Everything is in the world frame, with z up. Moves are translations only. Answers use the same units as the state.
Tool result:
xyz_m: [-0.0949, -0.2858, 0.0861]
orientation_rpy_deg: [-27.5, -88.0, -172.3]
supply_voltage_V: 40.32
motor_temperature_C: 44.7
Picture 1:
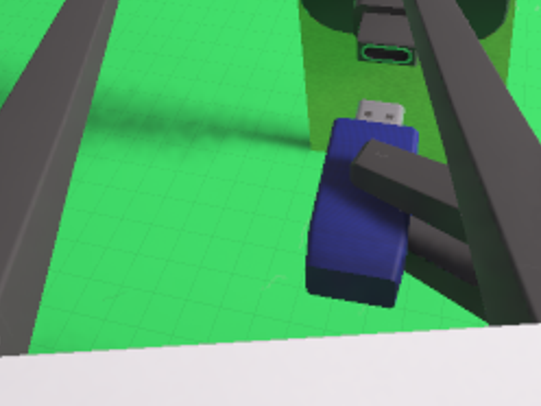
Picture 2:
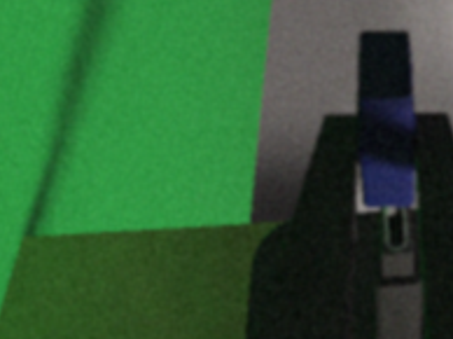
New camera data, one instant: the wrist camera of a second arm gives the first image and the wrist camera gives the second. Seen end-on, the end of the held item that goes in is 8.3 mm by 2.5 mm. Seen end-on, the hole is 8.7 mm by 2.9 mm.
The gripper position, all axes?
[-0.0949, -0.2858, 0.0861]
